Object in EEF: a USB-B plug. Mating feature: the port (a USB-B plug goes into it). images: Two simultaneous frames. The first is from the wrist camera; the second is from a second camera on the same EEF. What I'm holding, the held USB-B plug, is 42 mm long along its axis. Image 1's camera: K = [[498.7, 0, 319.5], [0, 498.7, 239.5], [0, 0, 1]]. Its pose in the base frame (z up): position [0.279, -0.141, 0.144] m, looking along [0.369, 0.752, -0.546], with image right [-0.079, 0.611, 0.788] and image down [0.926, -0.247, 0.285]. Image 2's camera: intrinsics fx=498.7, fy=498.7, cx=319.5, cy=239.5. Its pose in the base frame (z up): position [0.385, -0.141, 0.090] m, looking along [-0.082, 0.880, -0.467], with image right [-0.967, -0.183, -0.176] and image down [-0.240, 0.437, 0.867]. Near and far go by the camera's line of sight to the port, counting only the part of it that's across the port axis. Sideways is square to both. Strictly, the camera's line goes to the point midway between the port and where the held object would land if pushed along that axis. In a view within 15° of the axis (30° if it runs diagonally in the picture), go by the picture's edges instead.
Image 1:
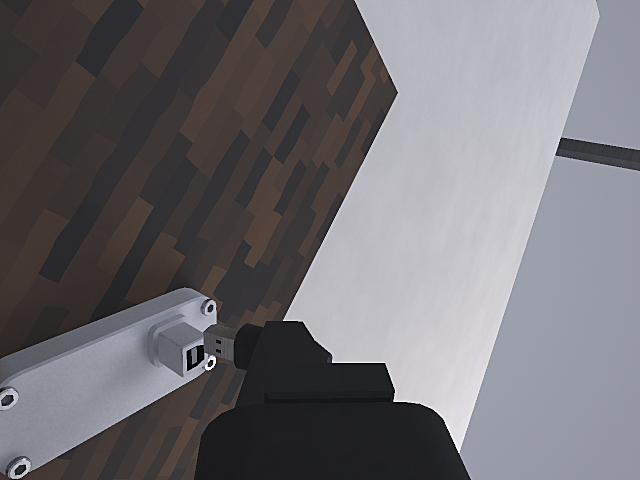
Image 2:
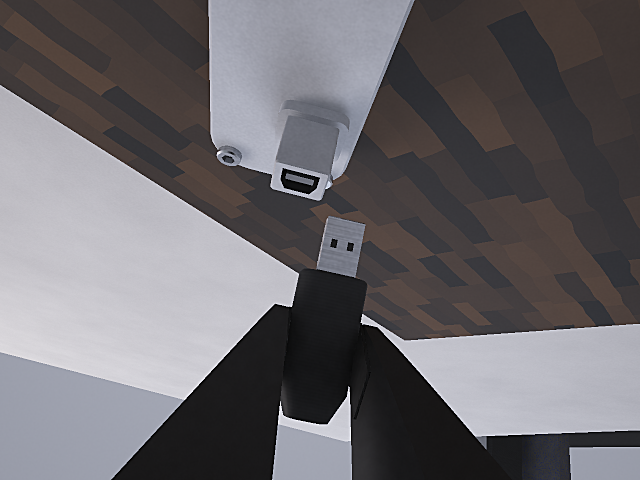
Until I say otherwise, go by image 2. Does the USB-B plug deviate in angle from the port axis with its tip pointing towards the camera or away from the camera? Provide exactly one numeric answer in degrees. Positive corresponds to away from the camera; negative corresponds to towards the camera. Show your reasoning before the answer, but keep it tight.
If it were straight, the USB-B plug would be seen about 60° from end-on
It's seen about 77° from end-on
Its tail end leans 77 - 60 = 17° away from the camera, so its tip points towards the camera
So: -17

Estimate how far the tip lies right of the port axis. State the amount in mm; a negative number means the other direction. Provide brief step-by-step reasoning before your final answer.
Tip at [344, 222], port at [298, 182]
Gap along the axis ≈ 7.5 mm
Pushed straight in, it lands at [349, 194]
Its miss has a component of 52.2 px right
Scale that way ≈ 4.45 px/mm
Offset = 52.2 / 4.45 = 11.7 mm
So: +11.7
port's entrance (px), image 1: [195, 356]
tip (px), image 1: [209, 336]
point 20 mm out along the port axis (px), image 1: [235, 381]
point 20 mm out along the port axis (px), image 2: [279, 261]
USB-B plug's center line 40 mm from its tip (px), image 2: [306, 410]
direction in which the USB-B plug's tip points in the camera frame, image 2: [0.20, -0.96, 0.18]
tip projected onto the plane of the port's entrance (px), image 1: [194, 327]
